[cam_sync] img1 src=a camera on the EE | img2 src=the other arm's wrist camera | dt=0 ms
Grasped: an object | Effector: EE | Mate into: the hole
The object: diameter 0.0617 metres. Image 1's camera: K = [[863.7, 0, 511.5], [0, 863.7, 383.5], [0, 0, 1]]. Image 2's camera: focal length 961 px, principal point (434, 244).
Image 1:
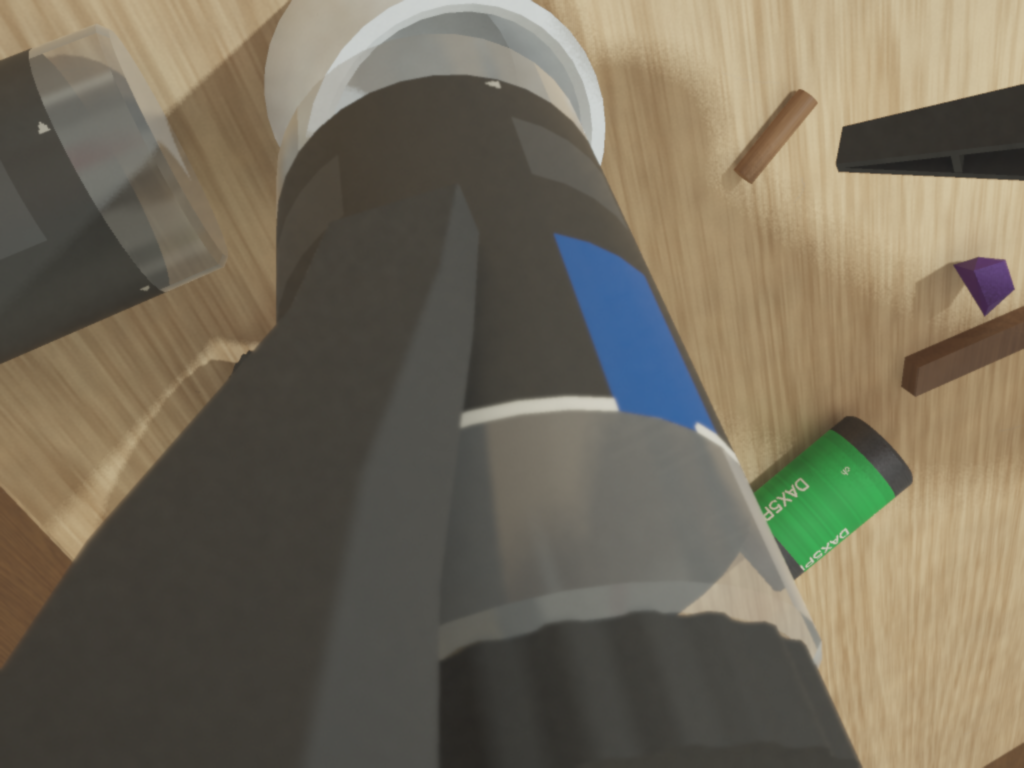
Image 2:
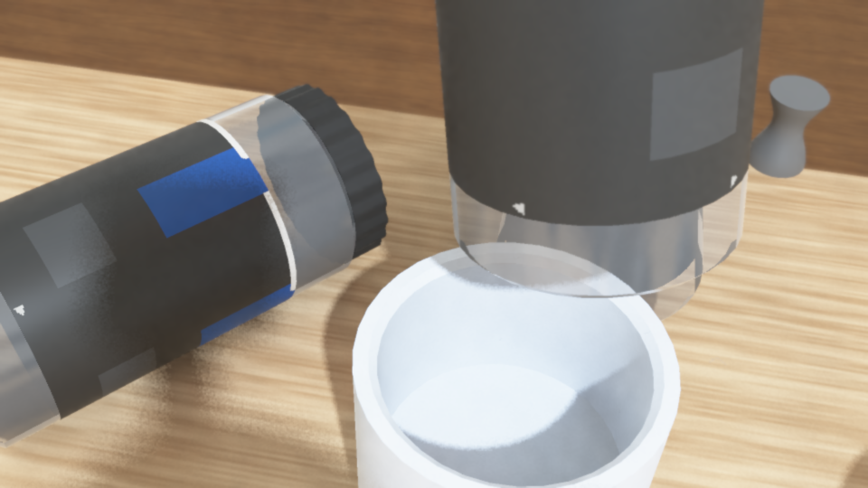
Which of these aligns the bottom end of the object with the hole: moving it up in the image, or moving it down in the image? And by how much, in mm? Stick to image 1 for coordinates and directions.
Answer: Down, 8.0 mm
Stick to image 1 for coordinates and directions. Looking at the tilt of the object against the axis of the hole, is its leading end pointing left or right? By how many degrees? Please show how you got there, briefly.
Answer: Leading end at (435, 179)
50 mm back along its center line: (473, 350)
If it were straight, that would be at (531, 286)
The difference has a component of 54.8 px left
At about 5.96 px/mm, that's 54.8 / 5.96 = 9.2 mm
Its rear end leans asin(9.2 / 50) = 11° that way, so its leading end points right
Answer: Right, 11 degrees
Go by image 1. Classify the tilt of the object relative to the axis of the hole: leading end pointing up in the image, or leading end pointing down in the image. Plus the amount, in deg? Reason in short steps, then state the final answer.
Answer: Leading end at (435, 179)
50 mm back along its center line: (473, 350)
If it were straight, that would be at (531, 286)
The difference has a component of 59.7 px down in the image
At about 5.47 px/mm, that's 59.7 / 5.47 = 10.9 mm
Its rear end leans asin(10.9 / 50) = 13° that way, so its leading end points up in the image
Answer: Up, 13 degrees
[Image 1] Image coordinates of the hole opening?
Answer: (463, 156)
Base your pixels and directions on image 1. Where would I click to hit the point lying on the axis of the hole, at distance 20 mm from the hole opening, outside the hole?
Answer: (493, 184)
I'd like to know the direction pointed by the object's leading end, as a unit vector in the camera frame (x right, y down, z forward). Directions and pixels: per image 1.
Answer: [-0.18, -0.71, 0.68]
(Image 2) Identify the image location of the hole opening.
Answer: (515, 358)
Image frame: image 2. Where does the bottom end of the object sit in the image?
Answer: (594, 224)
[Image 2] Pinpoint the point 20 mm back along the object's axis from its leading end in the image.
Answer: (595, 141)
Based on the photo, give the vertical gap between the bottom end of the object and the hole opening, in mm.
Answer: 32.7 mm
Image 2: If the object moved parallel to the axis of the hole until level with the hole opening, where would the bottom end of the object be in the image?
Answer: (574, 321)
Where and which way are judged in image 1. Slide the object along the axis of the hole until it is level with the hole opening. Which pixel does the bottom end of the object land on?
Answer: (392, 132)
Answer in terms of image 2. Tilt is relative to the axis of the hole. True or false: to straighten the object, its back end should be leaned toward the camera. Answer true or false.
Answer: true
